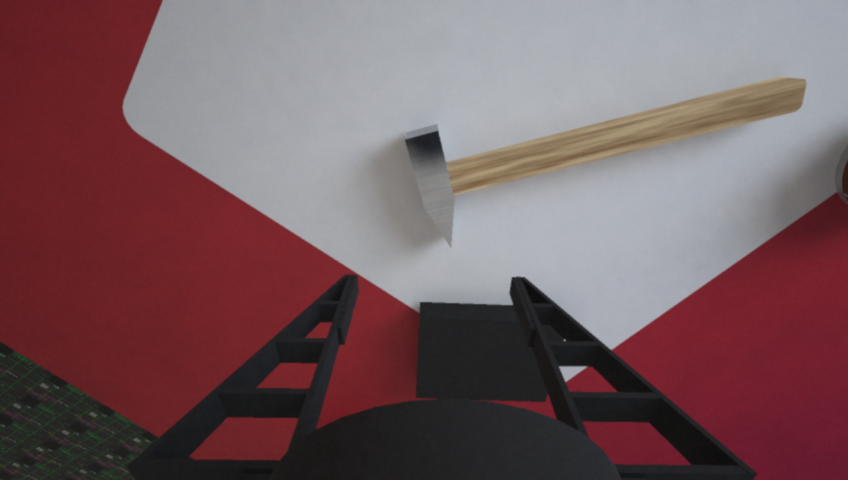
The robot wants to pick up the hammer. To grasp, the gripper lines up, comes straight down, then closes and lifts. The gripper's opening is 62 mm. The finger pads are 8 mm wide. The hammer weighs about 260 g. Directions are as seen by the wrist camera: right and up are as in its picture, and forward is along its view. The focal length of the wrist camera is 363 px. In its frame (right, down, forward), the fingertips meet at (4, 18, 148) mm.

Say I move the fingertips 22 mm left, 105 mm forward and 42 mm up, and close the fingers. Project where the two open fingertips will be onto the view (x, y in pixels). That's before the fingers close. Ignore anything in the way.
(354, 205) and (443, 206)

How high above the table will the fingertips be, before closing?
12 mm

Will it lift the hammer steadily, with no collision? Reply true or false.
false
